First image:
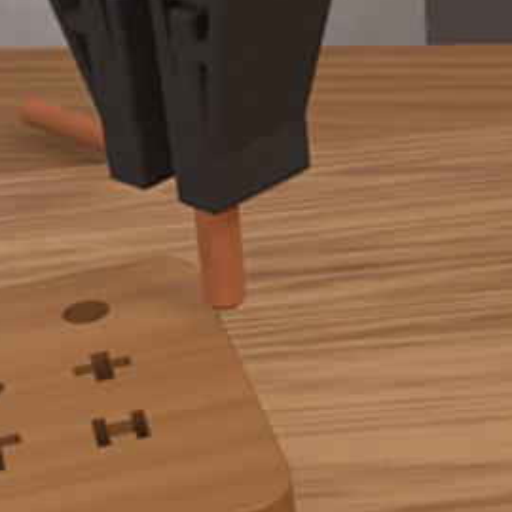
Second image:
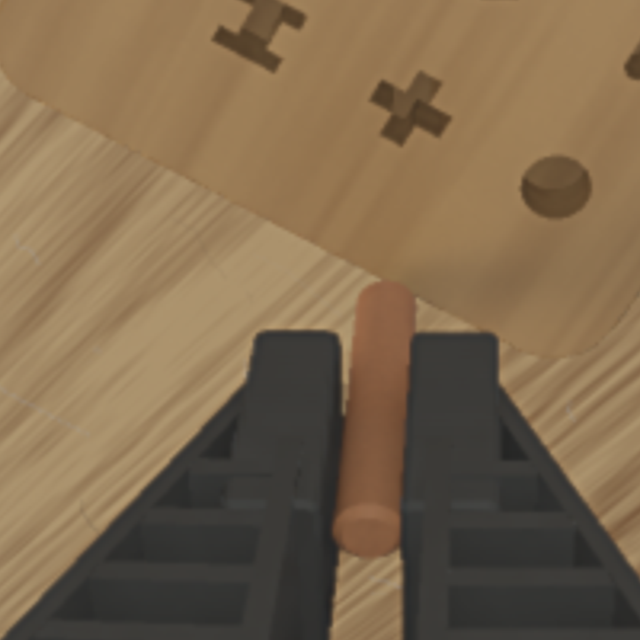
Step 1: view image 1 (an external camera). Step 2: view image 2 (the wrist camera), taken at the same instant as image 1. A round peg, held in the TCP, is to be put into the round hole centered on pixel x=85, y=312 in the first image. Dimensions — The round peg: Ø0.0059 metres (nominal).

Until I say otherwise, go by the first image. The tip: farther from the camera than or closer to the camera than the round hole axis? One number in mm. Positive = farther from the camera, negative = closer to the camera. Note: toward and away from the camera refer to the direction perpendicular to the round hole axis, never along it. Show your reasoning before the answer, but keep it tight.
The first image: tip at (225, 302), round hole at (85, 312)
The second image: tip at (386, 301), round hole at (556, 187)
Let g be the gap along the axis, d the offset away from the first image's camera, and s the offset to the right in the first image
s ≈ 19.2 mm
In the first image it looks -2.1 mm out along the axis: 0.89 g + 0.46 d - 0.02 s = -2.1
In the second image it looks -17.5 mm across the axis (right is positive): 0.73 d - 0.68 s = -17.5
Solving: g = 1.2 mm, d = -6.1 mm
Final answer: -6.1

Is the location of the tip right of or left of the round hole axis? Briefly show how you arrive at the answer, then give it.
Tip at (225, 302), round hole at (85, 312)
Gap along the axis ≈ 1.3 mm
Pushed straight in, it lands at (226, 310)
Its miss has a component of 138.9 px right
Scale that way ≈ 7.23 px/mm
Offset = 138.9 / 7.23 = 19.2 mm
Final answer: right
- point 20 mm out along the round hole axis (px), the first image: (61, 179)
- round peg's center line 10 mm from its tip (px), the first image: (218, 235)
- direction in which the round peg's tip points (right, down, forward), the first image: [0.08, 0.85, 0.52]
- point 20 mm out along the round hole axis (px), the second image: (566, 293)
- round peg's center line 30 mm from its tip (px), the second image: (372, 495)
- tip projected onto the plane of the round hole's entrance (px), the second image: (387, 295)
